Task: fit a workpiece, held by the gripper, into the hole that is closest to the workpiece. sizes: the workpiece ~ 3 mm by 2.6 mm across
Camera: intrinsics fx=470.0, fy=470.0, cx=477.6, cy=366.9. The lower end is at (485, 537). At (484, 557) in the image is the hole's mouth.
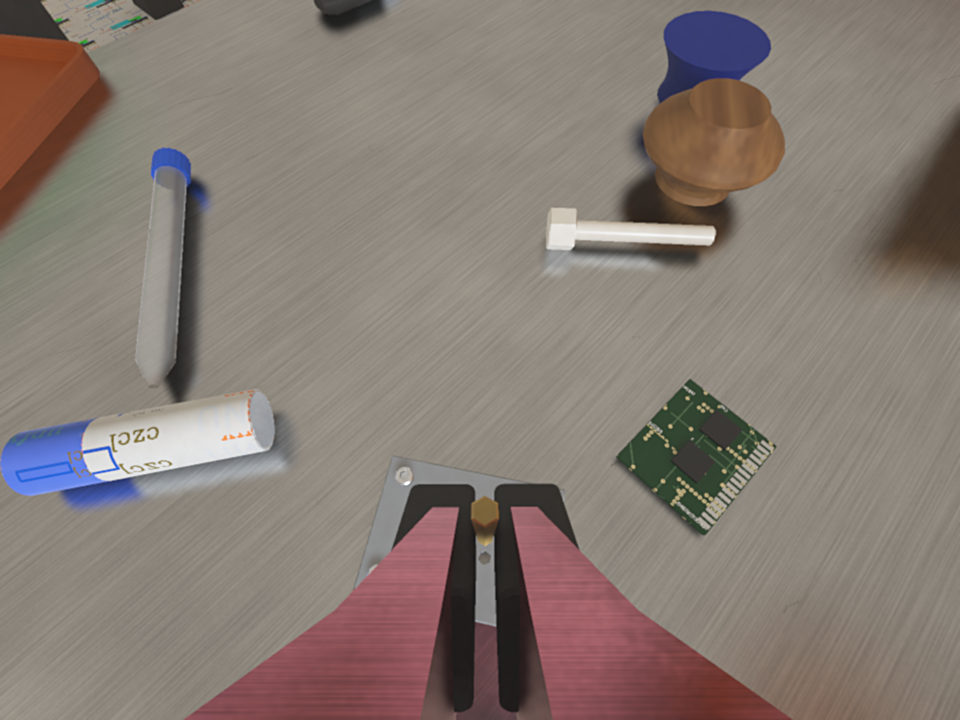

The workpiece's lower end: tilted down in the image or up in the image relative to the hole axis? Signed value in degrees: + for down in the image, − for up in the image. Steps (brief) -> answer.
Lower end at (485, 537)
30 mm back along its center line: (484, 524)
If it were straight, that would be at (484, 507)
The difference has a component of 16.3 px down in the image
At about 8.05 px/mm, that's 16.3 / 8.05 = 2.0 mm
Its upper end leans asin(2.0 / 30) = 4° that way, so its lower end points up in the image
Answer: -4
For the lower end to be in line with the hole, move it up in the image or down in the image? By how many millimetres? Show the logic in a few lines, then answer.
Lower end at (485, 537), hole at (484, 557)
Gap along the axis ≈ 42.2 mm
Pushed straight in, it lands at (485, 557)
Its miss has a component of 0.2 px down in the image
Scale that way ≈ 4.03 px/mm
Offset = 0.2 / 4.03 = 0.0 mm
Answer: 0.0 mm
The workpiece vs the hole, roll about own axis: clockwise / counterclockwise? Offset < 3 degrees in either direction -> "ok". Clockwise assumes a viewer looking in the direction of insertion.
counterclockwise
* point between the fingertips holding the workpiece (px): (485, 529)
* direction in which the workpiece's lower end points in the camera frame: [0.01, 0.39, 0.92]
